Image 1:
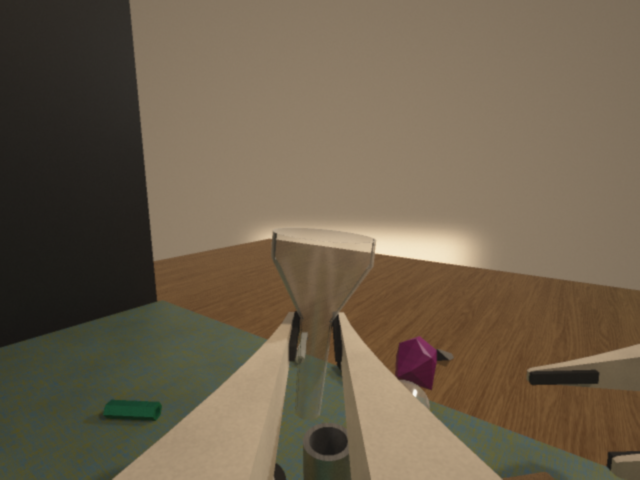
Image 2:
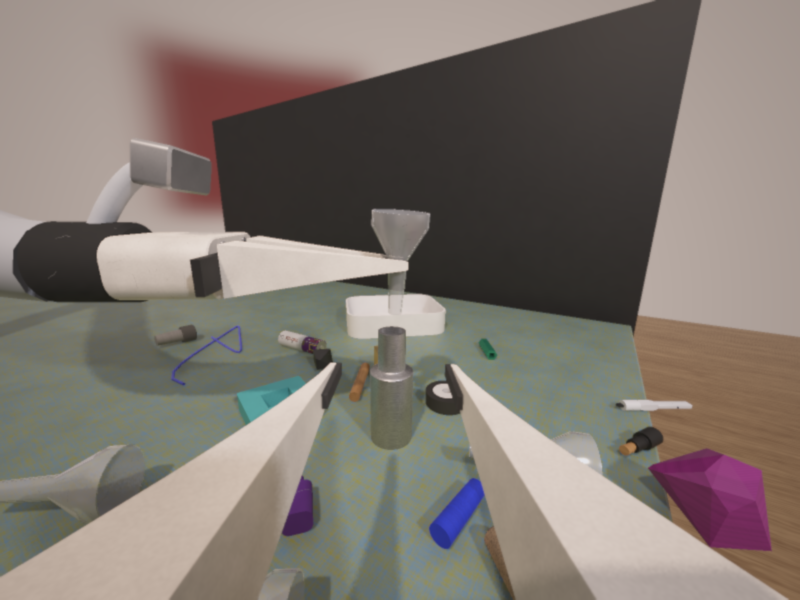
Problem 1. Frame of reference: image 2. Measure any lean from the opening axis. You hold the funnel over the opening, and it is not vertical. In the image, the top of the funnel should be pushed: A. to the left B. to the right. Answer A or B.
A
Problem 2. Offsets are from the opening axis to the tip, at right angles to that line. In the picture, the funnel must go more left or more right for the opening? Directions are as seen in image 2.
More left
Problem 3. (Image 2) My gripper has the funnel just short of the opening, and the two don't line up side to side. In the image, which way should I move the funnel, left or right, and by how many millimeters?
Left, 2.1 mm
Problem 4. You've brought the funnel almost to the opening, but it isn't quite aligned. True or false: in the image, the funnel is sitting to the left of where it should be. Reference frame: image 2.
False
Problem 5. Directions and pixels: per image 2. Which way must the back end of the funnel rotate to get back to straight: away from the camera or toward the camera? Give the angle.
Away from the camera, 5°
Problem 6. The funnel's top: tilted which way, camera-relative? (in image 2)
Toward the camera.
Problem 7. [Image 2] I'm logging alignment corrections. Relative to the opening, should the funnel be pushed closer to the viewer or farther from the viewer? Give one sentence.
It should be pushed closer to the viewer.
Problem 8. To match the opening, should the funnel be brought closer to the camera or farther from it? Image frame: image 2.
Closer
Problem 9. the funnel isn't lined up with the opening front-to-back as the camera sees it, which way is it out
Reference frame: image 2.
back, away from the camera
